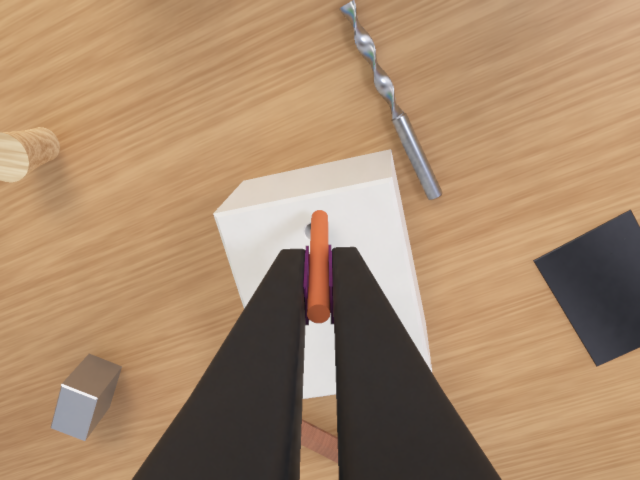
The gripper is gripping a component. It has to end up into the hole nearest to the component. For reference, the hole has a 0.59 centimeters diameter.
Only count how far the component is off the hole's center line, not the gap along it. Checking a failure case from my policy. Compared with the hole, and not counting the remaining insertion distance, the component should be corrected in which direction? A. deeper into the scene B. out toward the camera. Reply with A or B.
A
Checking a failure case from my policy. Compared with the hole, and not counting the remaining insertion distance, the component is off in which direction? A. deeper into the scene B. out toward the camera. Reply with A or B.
B
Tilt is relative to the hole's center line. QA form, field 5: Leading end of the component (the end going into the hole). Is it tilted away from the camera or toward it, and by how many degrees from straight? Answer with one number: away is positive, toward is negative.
-3.6°
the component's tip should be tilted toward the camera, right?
no
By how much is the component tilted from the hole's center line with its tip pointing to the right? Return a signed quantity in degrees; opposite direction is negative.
-7.6
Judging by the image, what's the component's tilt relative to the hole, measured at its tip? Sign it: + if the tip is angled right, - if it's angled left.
-7.6°
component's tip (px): (319, 217)
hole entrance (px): (314, 232)
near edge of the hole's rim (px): (317, 223)
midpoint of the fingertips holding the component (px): (319, 262)
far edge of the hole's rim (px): (311, 240)
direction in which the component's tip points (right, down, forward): [-0.01, -0.46, 0.89]
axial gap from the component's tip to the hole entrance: 6.5 mm
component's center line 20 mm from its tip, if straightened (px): (310, 243)
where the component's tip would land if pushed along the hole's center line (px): (322, 210)
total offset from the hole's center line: 7.4 mm
